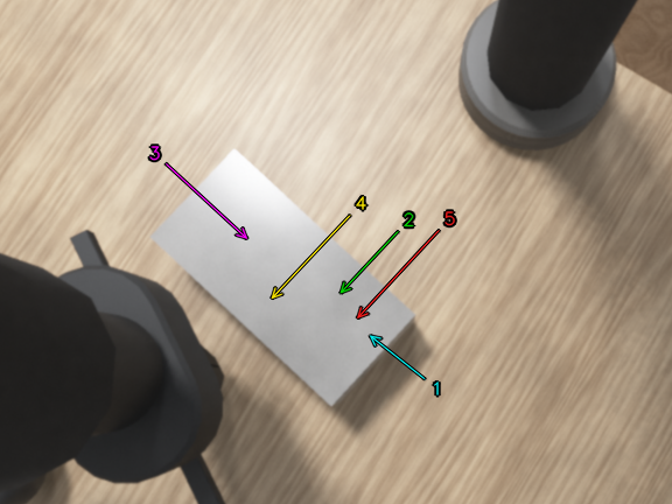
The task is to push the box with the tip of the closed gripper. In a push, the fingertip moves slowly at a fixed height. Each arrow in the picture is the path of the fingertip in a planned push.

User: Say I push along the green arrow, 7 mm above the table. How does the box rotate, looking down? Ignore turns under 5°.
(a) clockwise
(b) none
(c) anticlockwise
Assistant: a
